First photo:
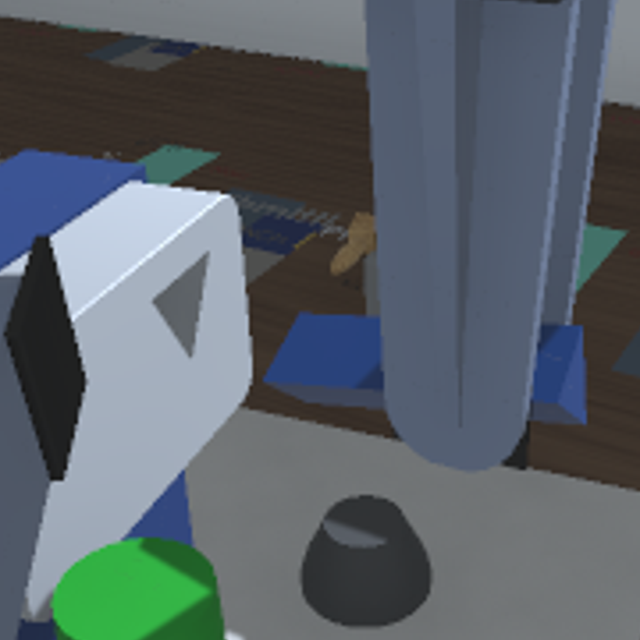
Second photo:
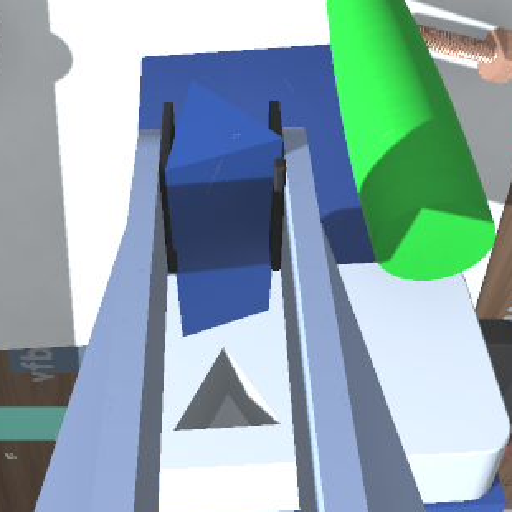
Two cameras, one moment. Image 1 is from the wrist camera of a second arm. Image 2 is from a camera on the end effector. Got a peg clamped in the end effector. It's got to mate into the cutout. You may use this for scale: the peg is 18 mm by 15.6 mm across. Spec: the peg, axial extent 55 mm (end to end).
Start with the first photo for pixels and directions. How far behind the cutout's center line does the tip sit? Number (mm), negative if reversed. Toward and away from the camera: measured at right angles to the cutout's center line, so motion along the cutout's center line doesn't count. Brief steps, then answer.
The first photo: tip at [290, 365], cutout at [185, 303]
The second photo: tip at [217, 301], cutout at [225, 399]
Let g be the gap along the axis, d the offset away from the first photo's camera, and s the offset downward in the first photo
s ≈ 8.0 mm
In the first photo it looks 21.3 mm out along the axis: 0.88 g + 0.47 d - 0.01 s = 21.3
In the second photo it looks 0.3 mm across the axis (right is positive): -0.81 d + 0.59 s = 0.3
Solving: g = 21.4 mm, d = 5.5 mm
So: 5.5

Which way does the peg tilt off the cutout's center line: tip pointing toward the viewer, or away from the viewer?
Away

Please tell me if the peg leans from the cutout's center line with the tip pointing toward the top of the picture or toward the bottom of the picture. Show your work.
Tip at [290, 365]
50 mm back along its center line: [545, 382]
If it were straight, that would be at [550, 414]
The difference has a component of 31.1 px toward the top of the picture
At about 5.79 px/mm, that's 31.1 / 5.79 = 5.4 mm
Its rear end leans asin(5.4 / 50) = 6° that way, so its tip points toward the bottom of the picture
So: Down

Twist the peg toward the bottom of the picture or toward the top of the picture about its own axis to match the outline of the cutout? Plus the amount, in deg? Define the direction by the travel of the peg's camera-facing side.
16 degrees up

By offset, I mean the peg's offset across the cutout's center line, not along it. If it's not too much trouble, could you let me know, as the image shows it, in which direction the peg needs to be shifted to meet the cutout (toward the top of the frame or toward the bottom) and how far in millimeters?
Toward the top of the frame, 8.0 mm

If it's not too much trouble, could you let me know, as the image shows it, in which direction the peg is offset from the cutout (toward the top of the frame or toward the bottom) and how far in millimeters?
Toward the bottom of the frame, 8.0 mm
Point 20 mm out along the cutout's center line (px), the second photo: [220, 346]
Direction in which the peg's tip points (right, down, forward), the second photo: [0.01, 0.61, 0.79]
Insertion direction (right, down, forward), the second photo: [0.06, 0.72, 0.69]
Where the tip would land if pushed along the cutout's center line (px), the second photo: [223, 359]
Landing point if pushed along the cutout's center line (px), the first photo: [190, 347]

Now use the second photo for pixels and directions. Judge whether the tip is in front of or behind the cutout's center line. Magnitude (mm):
9.7 mm behind
